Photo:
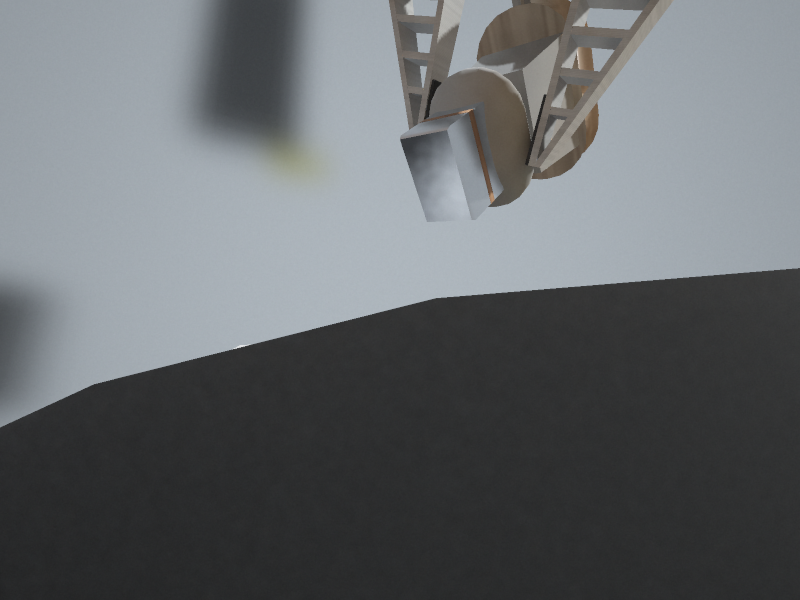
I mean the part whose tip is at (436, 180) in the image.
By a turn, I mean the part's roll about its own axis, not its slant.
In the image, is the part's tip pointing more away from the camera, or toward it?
Toward
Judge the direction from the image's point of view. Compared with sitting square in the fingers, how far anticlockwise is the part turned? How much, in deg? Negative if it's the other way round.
19
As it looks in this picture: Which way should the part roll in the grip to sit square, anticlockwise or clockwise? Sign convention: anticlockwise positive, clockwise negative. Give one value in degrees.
-19
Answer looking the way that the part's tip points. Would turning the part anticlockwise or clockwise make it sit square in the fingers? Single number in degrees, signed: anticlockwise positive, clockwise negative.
19
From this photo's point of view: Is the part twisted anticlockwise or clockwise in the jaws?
Anticlockwise
